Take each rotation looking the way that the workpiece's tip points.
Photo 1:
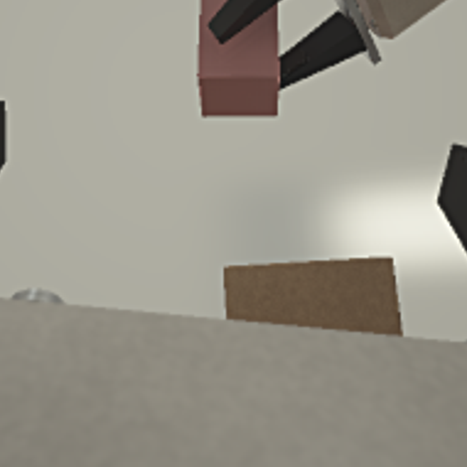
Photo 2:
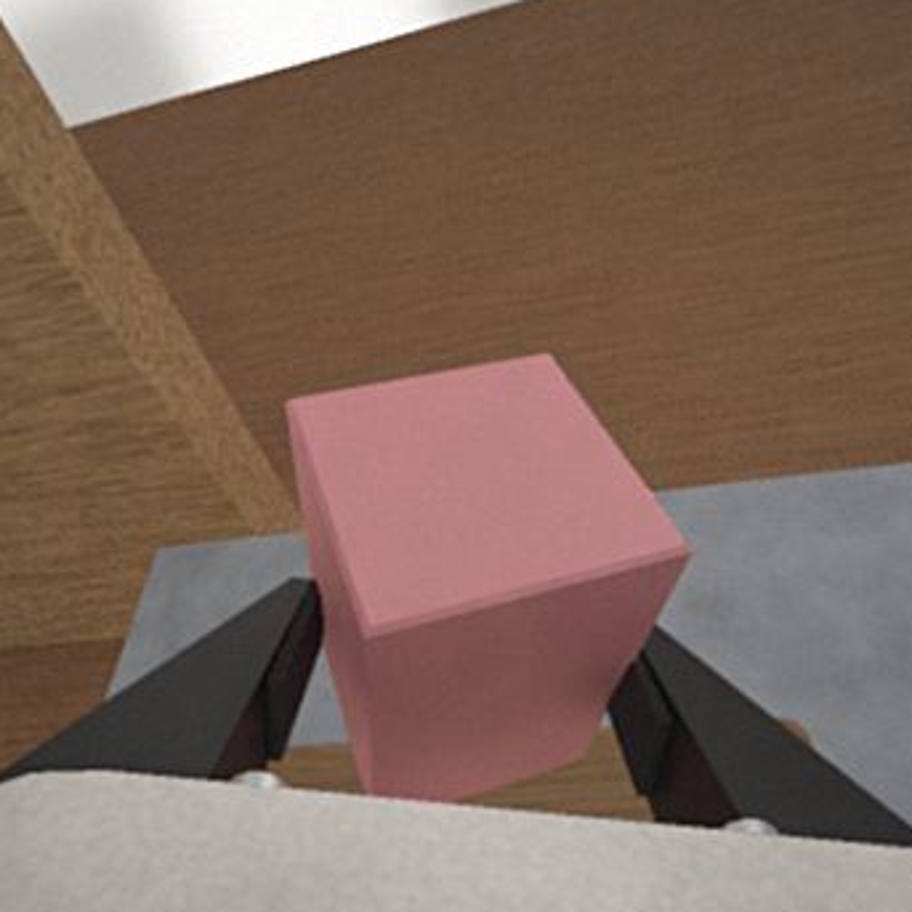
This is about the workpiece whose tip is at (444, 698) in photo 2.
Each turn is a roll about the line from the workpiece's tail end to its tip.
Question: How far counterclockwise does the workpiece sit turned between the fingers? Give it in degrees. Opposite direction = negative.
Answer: 23
